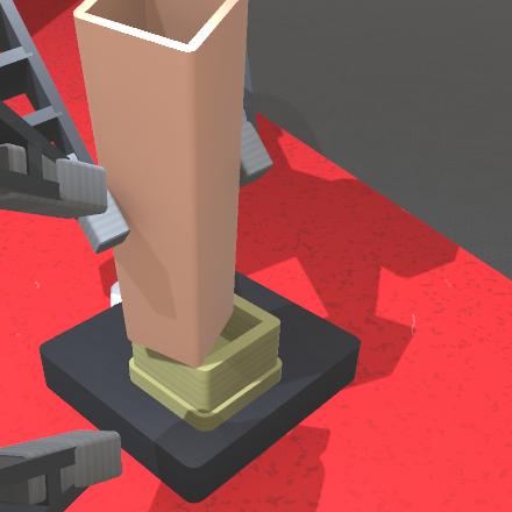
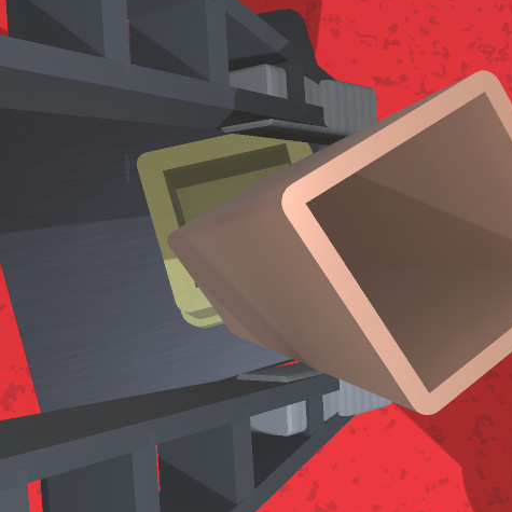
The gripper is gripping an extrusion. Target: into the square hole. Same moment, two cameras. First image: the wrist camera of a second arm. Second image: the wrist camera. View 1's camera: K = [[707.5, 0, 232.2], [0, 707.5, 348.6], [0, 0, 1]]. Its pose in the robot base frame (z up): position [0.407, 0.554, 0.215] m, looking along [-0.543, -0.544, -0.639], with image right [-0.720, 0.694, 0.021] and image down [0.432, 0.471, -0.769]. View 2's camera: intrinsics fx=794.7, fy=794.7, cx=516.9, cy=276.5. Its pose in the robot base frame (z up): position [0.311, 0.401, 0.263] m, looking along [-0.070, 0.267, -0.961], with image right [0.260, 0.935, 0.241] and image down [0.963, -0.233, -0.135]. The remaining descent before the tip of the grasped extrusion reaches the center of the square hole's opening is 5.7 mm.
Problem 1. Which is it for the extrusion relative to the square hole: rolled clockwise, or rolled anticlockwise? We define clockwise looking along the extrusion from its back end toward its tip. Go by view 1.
anticlockwise

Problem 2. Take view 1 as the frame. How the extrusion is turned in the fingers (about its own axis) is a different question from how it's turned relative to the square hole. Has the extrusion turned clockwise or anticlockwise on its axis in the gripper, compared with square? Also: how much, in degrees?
30.4° anticlockwise

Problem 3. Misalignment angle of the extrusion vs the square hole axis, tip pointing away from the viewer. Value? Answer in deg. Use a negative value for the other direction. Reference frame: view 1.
16.8

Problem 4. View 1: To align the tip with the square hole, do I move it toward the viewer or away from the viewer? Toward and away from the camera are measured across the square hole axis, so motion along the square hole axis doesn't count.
away

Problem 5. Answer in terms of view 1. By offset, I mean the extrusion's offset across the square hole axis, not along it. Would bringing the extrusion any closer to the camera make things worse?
Yes
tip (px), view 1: [181, 323]
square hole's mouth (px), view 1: [205, 321]
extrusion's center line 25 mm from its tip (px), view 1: [178, 280]
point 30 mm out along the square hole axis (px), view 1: [205, 254]
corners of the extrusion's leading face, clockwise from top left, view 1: [164, 280], [235, 308], [199, 369], [125, 338]
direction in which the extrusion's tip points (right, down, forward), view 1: [-0.03, 0.55, 0.83]
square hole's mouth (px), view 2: [242, 213]
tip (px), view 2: [252, 255]
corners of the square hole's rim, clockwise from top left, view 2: [162, 170], [285, 143], [318, 255], [196, 287]
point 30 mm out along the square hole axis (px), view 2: [229, 185]
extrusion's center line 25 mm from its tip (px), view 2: [273, 254]
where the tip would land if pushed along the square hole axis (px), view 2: [254, 259]
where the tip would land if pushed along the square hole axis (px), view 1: [181, 335]
